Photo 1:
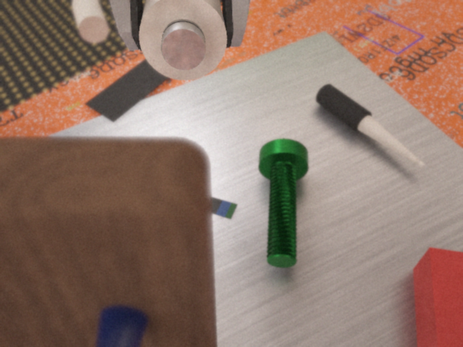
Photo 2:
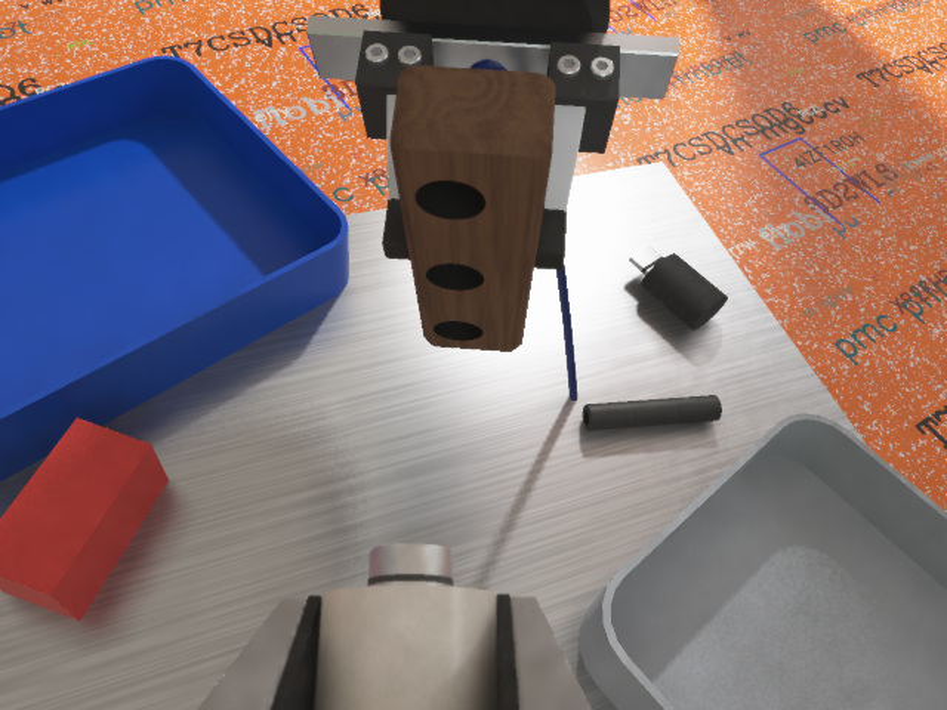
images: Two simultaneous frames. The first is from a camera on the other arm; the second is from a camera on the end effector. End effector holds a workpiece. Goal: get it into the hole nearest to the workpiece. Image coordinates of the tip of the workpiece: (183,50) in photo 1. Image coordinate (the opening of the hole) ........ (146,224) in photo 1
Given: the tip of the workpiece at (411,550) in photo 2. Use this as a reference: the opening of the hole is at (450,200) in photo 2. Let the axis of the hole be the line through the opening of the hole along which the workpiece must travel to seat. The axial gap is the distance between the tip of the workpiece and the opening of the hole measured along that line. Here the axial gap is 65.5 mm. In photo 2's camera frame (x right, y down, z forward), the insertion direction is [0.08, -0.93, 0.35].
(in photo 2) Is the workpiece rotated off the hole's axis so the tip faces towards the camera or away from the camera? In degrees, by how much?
Away, 4 degrees
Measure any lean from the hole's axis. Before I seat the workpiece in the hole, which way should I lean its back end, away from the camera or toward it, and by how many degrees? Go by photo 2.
Away from the camera, by 4 degrees.
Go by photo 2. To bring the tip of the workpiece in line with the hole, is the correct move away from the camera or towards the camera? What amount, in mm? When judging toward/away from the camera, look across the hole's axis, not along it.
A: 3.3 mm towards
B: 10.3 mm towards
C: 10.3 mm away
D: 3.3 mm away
D
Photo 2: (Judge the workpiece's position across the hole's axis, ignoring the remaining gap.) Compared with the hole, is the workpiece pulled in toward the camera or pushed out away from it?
Pulled in
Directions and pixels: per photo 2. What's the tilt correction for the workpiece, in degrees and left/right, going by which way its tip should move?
5° right
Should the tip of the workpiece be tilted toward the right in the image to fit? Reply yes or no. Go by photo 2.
yes
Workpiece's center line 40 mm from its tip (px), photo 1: (183,4)
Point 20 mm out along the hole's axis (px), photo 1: (163,150)
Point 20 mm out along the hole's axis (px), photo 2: (440,295)
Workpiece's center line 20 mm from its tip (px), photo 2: (407,691)
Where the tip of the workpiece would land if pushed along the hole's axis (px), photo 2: (450,191)
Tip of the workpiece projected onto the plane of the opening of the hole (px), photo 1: (143,209)
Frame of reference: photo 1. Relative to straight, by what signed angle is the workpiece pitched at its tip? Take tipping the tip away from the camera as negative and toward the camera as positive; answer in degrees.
-2°
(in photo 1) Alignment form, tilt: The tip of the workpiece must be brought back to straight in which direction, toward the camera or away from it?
The tip must be brought back 2° toward the camera.
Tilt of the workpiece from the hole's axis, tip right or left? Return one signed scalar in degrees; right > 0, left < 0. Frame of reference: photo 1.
6
